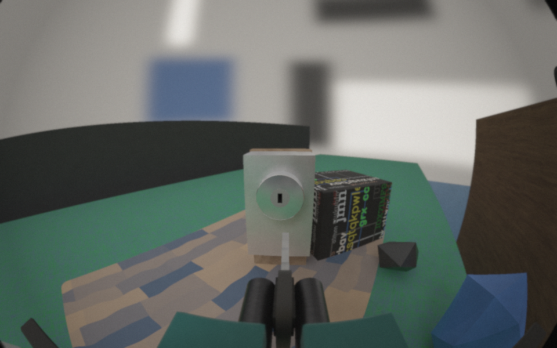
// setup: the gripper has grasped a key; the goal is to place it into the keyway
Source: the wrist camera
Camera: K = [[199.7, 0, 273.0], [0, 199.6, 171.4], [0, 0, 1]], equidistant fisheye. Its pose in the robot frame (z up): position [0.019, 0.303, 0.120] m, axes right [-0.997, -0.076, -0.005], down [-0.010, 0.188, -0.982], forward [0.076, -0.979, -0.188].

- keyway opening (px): (280, 198)
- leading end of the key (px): (285, 234)
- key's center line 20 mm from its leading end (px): (285, 270)
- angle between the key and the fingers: 8 deg
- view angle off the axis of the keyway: 19 deg
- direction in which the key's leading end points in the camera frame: [0.06, -0.34, 0.94]
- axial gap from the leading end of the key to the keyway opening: 45 mm
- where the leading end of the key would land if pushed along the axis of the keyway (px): (287, 199)
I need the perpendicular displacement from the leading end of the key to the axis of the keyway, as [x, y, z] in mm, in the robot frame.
[4.4, 0.0, 0.8]
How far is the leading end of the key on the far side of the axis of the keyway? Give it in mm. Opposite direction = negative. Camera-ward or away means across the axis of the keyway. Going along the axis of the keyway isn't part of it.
0
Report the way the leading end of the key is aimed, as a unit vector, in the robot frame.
[0.02, -0.99, 0.16]
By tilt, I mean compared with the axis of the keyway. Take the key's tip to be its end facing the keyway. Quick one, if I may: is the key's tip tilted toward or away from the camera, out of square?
Toward
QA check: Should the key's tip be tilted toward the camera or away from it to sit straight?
The tip should be tilted 9° away from the camera.
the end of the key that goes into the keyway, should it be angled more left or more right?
right
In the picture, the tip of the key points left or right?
left
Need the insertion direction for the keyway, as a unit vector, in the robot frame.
[0.00, -1.00, 0.00]
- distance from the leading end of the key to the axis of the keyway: 4 mm
